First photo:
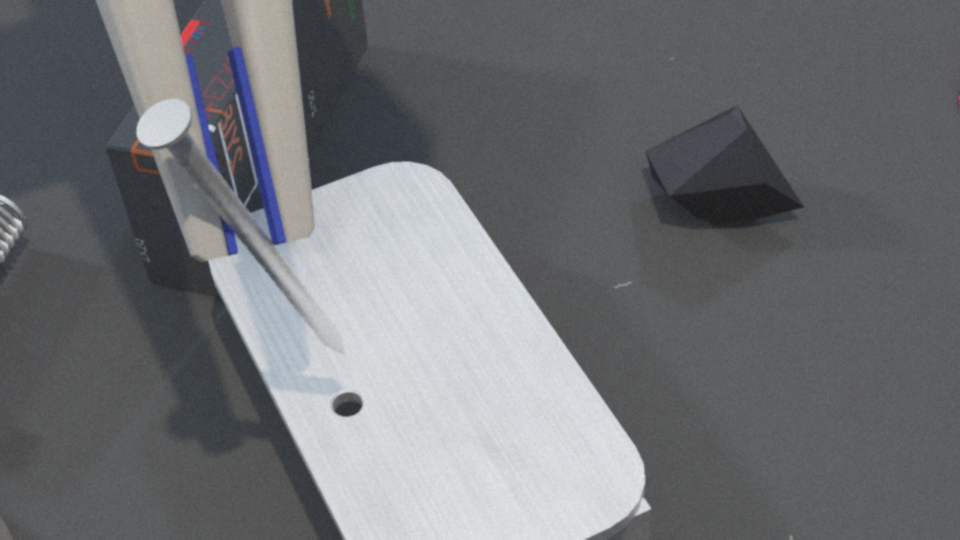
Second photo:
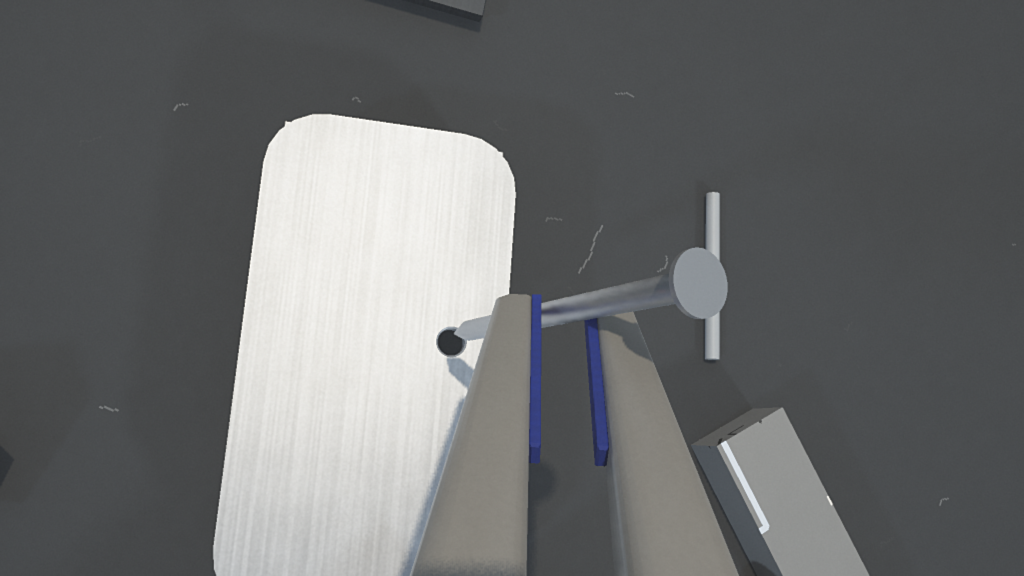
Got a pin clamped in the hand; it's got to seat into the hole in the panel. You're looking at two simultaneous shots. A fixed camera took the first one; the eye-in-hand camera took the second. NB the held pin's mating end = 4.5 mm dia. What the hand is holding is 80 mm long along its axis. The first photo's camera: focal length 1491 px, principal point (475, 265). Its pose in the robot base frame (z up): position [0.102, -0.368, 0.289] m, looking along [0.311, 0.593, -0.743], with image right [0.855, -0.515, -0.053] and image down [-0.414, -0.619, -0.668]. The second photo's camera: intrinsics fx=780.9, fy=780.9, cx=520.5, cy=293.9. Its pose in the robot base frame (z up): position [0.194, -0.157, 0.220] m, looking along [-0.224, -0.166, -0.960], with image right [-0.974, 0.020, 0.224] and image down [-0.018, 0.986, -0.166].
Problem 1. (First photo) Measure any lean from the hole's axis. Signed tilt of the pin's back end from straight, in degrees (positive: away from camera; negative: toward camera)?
-4°
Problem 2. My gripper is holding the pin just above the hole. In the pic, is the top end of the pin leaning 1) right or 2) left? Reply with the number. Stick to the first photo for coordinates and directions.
2
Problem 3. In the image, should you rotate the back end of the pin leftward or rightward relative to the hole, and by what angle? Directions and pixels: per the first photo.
Rightward, 16°
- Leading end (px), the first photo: (344, 353)
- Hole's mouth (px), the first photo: (347, 403)
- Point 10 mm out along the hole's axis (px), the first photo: (341, 375)
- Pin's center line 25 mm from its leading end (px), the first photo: (296, 292)
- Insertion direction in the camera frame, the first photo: [0.05, 0.67, 0.74]
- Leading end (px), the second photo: (455, 333)
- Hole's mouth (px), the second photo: (451, 341)
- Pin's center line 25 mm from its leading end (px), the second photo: (508, 322)
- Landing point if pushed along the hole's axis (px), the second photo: (445, 341)
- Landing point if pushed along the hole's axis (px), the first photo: (353, 400)
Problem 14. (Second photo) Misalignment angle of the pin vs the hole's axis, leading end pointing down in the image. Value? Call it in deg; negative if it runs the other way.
-1
